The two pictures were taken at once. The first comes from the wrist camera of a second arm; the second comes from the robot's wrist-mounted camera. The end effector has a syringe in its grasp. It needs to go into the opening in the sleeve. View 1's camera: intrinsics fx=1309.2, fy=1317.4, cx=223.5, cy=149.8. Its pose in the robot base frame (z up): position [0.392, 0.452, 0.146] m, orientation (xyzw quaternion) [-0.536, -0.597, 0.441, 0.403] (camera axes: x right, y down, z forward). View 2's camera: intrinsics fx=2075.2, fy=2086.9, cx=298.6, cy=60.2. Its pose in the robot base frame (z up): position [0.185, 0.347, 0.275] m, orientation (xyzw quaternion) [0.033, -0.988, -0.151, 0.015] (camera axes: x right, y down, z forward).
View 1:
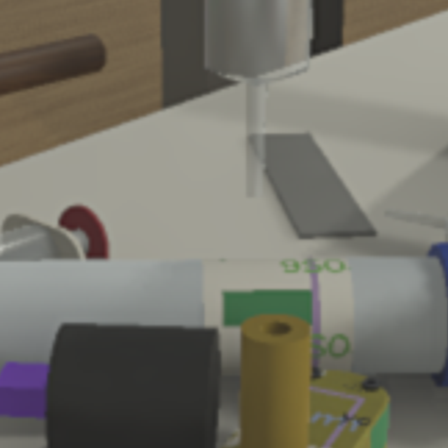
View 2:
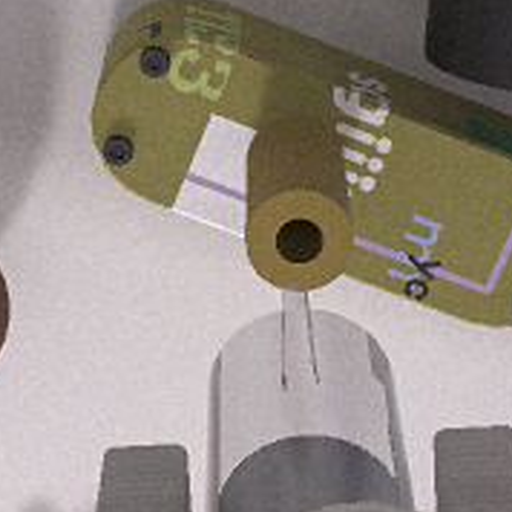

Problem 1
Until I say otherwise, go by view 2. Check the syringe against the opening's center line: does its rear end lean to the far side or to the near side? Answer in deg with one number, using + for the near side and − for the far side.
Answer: 0
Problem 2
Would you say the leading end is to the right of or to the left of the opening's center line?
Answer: Left
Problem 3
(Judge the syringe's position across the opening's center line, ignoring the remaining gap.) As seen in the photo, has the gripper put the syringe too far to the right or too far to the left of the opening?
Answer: It has put it too far to the left.
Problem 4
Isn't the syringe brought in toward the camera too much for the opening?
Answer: Yes
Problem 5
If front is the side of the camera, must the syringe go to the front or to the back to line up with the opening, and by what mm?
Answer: To the back, 4 mm.
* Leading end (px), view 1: [254, 195]
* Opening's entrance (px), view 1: [276, 328]
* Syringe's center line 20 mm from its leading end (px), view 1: [256, 83]
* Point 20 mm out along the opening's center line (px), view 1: [278, 224]
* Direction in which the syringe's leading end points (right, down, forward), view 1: [-0.01, 0.96, 0.28]
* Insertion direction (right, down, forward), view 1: [-0.01, 0.96, 0.29]
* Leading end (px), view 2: [294, 295]
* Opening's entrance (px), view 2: [299, 241]
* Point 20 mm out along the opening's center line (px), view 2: [303, 311]
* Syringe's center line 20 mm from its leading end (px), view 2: [300, 380]
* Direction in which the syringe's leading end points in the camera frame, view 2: [-0.03, -0.30, 0.95]
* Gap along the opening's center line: 26 mm
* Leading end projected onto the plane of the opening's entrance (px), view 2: [290, 206]
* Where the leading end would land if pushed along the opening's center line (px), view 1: [252, 330]
